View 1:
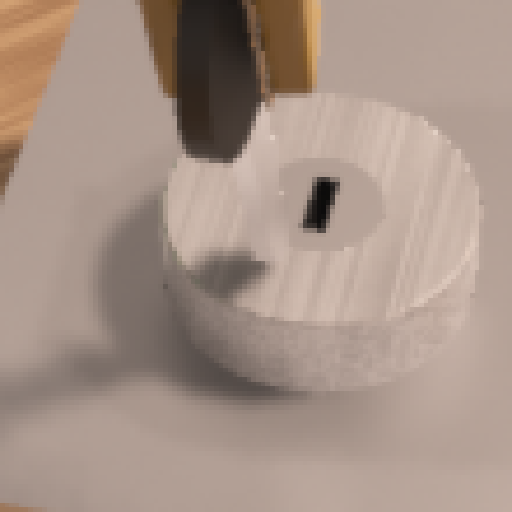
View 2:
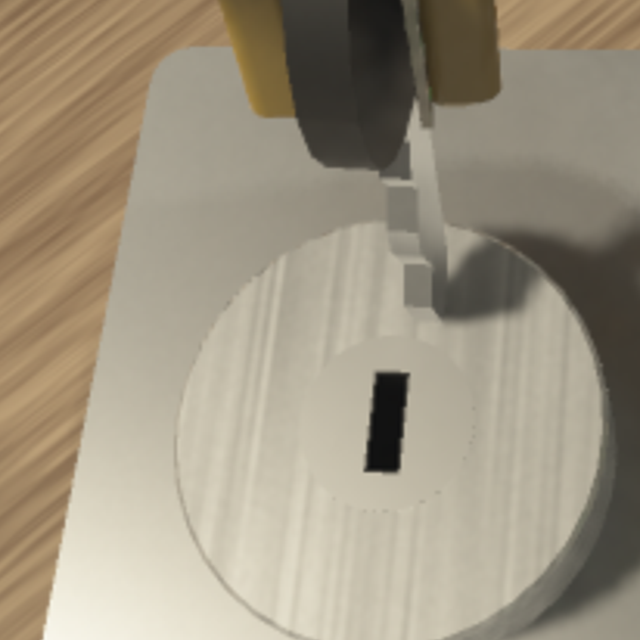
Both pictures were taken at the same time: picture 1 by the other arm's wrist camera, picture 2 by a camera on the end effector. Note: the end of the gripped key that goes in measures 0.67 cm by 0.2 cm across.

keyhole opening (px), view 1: (320,204)
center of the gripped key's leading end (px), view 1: (276,247)
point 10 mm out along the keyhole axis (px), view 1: (322,131)
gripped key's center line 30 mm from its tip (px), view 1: (238,70)
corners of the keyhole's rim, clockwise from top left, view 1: (315,175), (340,180), (325,233), (299,229)
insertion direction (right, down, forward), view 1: [0.02, 0.59, 0.81]
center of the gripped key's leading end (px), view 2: (430,309)
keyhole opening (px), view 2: (387,421)
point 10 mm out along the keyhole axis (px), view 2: (355,386)
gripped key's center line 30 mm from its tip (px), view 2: (382,33)
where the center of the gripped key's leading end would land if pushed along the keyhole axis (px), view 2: (434,316)
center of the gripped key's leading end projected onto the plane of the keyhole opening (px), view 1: (276,258)
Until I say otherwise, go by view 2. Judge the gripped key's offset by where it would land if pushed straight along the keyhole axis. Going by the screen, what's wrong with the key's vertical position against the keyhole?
It's high
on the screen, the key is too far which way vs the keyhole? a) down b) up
b
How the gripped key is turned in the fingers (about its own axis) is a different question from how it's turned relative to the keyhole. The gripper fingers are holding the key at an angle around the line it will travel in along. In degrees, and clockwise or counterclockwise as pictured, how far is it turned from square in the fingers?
9 degrees, clockwise
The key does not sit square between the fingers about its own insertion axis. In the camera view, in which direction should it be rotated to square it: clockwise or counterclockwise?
Counterclockwise
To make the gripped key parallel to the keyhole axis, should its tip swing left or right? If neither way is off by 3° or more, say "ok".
right
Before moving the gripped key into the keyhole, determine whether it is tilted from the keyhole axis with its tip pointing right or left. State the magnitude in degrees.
left, 4°
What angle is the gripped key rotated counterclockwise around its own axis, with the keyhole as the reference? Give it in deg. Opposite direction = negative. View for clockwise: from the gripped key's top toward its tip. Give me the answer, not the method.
-1
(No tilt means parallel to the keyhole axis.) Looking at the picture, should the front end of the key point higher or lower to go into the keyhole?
higher
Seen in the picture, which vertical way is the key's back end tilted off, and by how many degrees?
Up, 13°
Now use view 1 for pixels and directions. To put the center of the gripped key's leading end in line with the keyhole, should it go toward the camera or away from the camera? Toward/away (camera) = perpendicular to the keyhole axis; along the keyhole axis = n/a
away
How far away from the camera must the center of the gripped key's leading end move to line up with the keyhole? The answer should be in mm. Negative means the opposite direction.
7.2
